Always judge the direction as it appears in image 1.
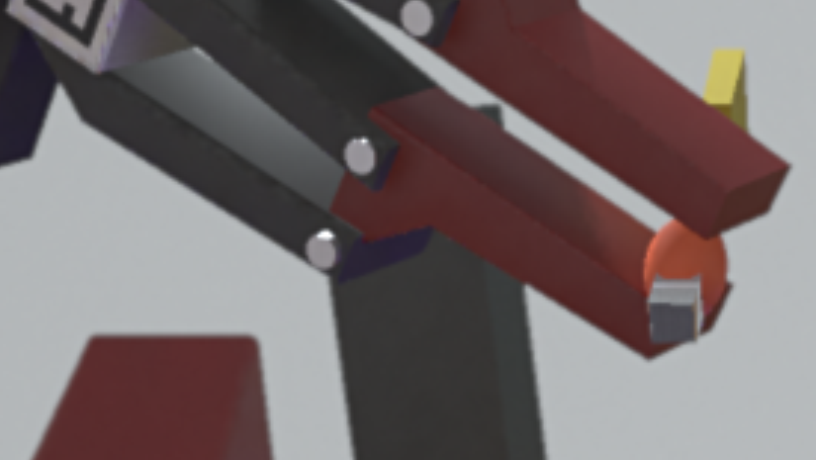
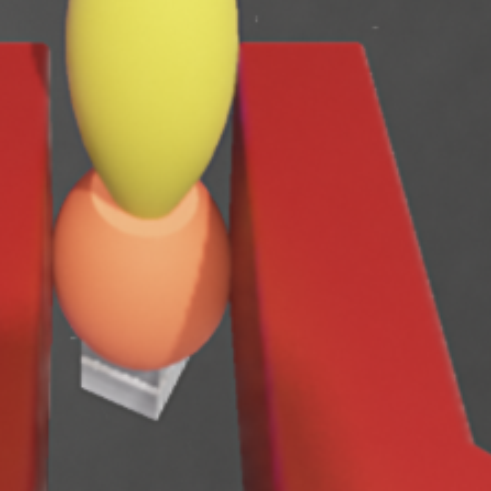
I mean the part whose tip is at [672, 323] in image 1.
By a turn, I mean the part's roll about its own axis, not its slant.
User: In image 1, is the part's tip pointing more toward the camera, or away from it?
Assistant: Toward
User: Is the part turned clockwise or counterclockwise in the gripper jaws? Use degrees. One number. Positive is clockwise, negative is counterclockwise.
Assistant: -26
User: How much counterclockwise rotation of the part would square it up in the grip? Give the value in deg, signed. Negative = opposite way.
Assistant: -26
